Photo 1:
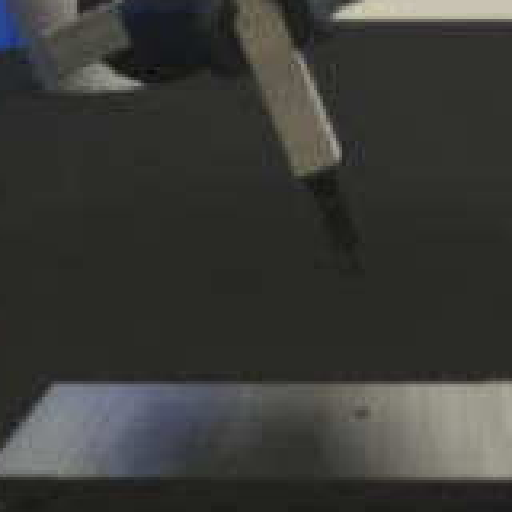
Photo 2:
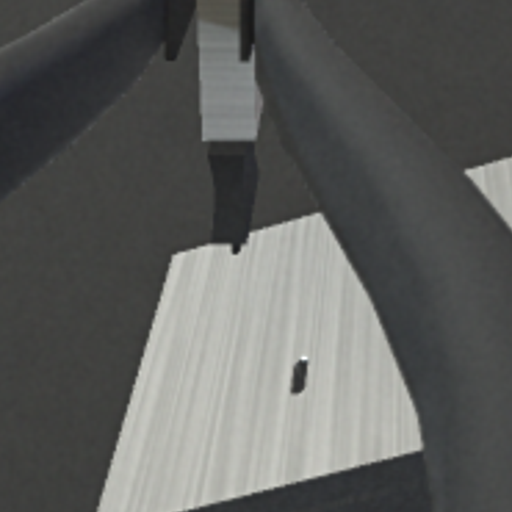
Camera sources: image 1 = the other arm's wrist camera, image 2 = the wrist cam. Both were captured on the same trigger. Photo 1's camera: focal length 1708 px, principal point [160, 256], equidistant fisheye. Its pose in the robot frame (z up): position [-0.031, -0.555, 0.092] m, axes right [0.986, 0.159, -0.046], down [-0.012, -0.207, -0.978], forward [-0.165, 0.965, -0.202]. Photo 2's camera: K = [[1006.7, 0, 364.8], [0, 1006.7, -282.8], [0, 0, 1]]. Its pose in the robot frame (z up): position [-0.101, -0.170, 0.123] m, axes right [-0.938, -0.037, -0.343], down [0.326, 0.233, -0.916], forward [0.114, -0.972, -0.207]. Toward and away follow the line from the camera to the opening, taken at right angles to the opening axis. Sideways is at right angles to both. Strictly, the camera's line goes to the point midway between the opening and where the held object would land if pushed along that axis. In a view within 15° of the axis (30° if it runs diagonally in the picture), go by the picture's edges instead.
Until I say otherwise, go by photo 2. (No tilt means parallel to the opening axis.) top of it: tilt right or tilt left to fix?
left

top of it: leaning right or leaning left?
right

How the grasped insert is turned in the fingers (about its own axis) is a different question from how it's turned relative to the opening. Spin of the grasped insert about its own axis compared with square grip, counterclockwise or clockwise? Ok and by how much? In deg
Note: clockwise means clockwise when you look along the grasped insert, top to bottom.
0°

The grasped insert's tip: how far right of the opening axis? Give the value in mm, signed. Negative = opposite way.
-0.1
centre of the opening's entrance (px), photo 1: [361, 411]
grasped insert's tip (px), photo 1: [359, 268]
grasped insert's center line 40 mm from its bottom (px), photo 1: [267, 36]
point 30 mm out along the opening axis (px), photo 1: [358, 230]
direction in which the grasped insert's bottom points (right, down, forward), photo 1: [0.38, 0.90, 0.20]
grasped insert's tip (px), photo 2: [237, 242]
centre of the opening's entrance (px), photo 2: [298, 375]
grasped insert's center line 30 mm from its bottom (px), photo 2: [230, 40]
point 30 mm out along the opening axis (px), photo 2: [221, 205]
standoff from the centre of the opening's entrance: 23.8 mm
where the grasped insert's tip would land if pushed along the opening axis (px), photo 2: [298, 376]
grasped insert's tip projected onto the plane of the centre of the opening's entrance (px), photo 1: [362, 411]
